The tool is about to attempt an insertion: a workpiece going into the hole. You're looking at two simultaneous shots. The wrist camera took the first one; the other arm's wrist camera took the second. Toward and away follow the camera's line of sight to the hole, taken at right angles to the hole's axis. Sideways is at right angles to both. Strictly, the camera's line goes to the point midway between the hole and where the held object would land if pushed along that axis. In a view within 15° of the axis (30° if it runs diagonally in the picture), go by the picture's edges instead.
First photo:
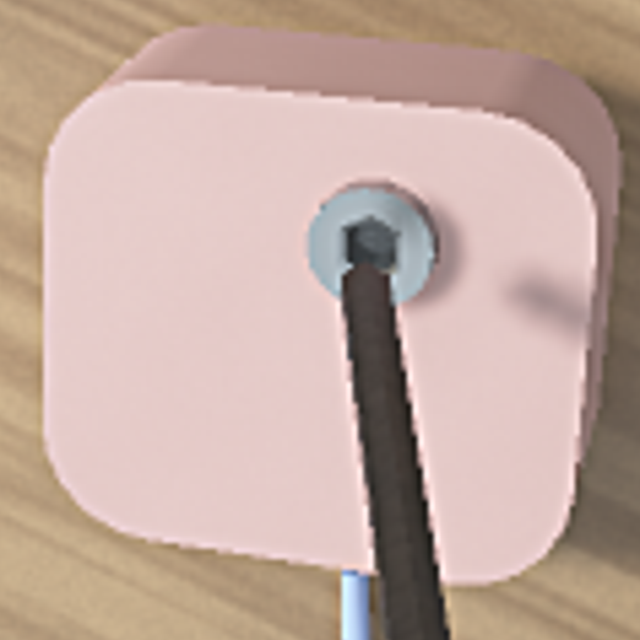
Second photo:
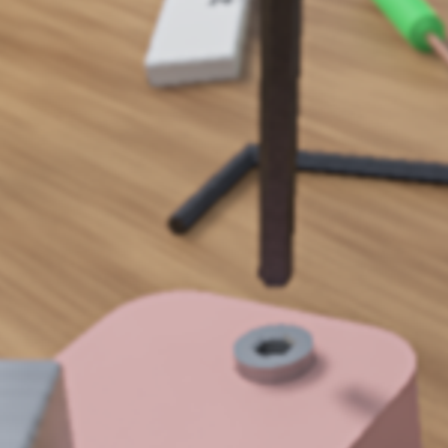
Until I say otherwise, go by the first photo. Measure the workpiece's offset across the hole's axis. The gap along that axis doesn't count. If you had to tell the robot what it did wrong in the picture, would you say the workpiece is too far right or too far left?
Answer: I'd say it's too far right.

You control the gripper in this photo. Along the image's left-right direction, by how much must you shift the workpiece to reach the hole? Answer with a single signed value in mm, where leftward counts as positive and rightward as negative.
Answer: +1.0 mm

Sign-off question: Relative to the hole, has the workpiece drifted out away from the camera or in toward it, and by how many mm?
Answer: In toward the camera, 1.1 mm

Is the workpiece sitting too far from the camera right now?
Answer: No

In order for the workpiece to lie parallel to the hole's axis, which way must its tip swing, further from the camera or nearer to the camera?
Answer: further

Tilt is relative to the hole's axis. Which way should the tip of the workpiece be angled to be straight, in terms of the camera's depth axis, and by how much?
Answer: Away from the camera, 2°

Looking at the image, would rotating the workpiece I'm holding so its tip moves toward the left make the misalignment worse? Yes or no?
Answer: Yes

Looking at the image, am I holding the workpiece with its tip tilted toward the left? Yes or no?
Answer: Yes
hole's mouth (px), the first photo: (368, 250)
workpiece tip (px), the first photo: (364, 284)
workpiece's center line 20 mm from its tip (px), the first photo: (387, 439)
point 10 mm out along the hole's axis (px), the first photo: (341, 295)
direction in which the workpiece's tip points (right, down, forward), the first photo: [0.02, -0.52, 0.86]
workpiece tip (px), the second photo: (275, 278)
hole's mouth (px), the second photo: (273, 344)
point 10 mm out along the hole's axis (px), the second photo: (261, 268)
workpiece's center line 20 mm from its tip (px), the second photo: (278, 136)
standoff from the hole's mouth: 8.6 mm
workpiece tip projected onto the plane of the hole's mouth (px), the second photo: (285, 344)
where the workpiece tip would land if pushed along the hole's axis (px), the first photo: (386, 245)
